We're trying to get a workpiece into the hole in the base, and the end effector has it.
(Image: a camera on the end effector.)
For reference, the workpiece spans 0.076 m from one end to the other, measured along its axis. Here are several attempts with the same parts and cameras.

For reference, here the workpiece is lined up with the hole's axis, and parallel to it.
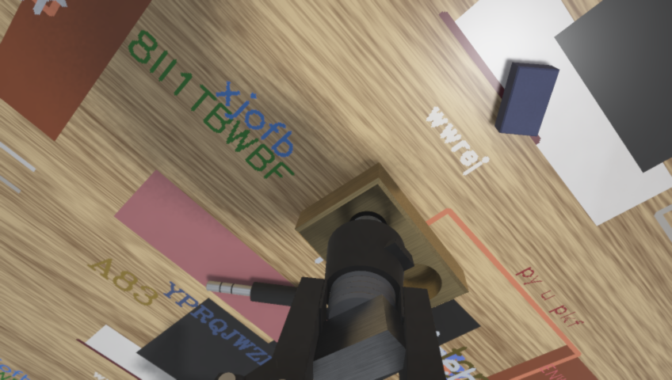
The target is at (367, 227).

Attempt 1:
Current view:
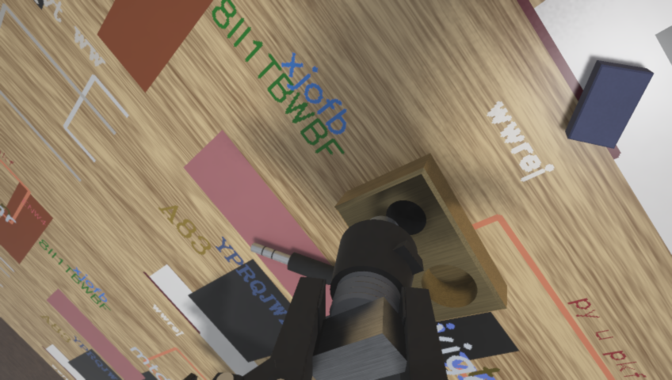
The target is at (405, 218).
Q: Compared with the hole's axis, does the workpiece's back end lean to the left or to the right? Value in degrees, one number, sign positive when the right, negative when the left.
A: 9
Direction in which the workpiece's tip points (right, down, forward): [0.23, -0.49, 0.84]

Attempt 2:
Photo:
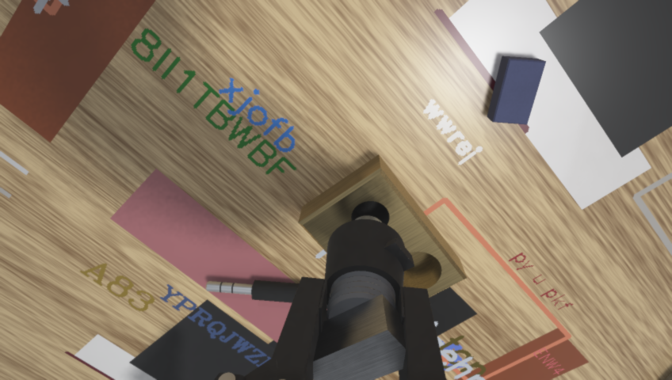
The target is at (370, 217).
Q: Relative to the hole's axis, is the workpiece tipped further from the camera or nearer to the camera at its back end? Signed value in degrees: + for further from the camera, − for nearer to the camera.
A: 2
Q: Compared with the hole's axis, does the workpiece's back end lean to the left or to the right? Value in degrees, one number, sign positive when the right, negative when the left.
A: -4
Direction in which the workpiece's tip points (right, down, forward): [0.12, -0.48, 0.87]

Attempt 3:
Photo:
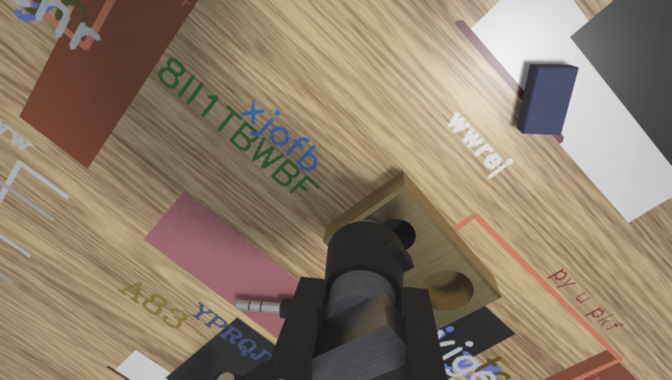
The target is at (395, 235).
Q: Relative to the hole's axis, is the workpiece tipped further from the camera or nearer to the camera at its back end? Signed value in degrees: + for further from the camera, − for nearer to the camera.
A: 0
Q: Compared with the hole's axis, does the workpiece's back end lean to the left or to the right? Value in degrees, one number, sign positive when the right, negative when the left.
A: 0
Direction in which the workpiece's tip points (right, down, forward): [0.12, -0.44, 0.89]

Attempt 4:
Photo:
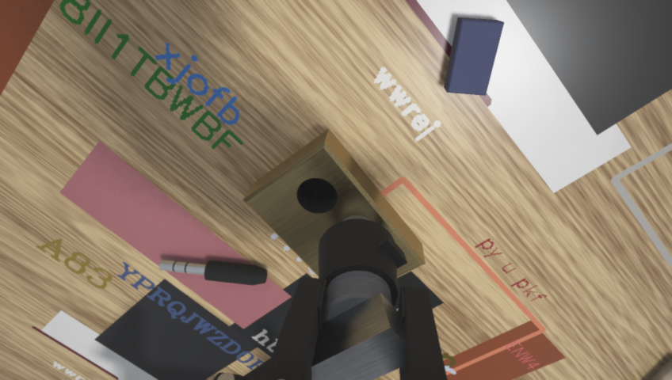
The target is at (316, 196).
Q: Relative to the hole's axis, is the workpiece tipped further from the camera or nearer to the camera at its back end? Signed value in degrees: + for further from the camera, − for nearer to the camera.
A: -1
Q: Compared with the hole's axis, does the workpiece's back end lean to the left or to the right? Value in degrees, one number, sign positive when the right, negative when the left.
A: 4
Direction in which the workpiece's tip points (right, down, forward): [0.03, -0.48, 0.87]

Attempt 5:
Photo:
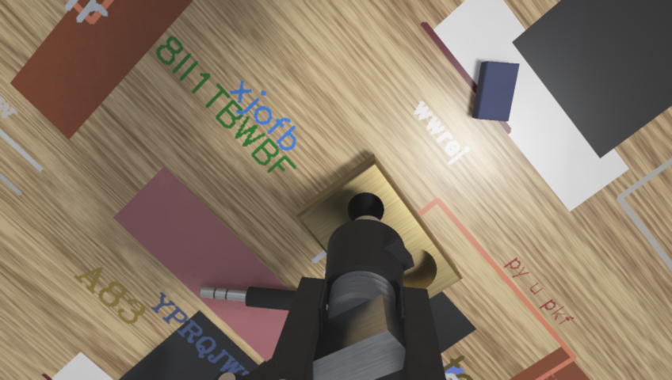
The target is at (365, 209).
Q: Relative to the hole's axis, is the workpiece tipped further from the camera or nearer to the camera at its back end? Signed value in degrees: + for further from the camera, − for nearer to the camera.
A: 14
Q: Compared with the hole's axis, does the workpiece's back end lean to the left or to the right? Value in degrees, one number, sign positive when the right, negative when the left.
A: -5
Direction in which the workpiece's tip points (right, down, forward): [0.12, -0.48, 0.87]

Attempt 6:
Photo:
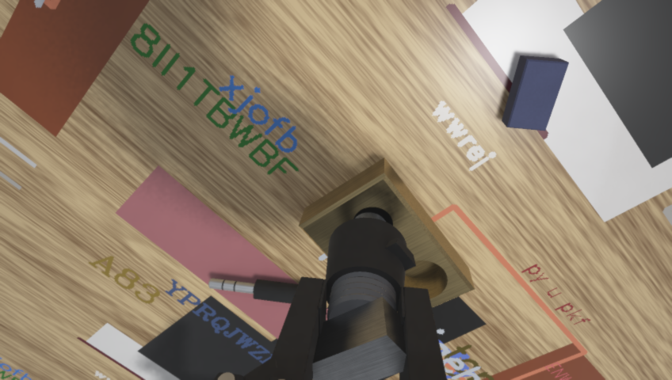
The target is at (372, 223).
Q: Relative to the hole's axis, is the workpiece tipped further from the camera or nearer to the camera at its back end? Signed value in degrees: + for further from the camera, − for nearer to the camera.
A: 3
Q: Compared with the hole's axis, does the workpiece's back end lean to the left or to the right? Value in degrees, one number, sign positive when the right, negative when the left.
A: -1
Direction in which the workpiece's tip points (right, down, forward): [0.13, -0.52, 0.84]

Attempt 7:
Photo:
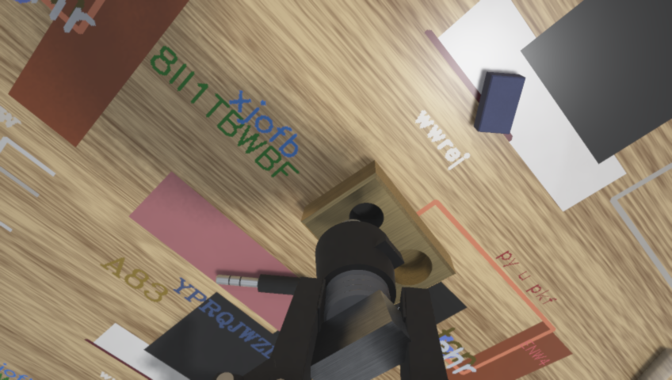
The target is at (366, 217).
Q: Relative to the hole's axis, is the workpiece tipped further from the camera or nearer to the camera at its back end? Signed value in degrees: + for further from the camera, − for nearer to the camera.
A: -2
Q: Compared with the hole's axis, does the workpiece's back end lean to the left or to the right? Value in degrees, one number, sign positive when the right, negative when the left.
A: 4
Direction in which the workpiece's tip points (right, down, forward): [0.00, -0.44, 0.90]
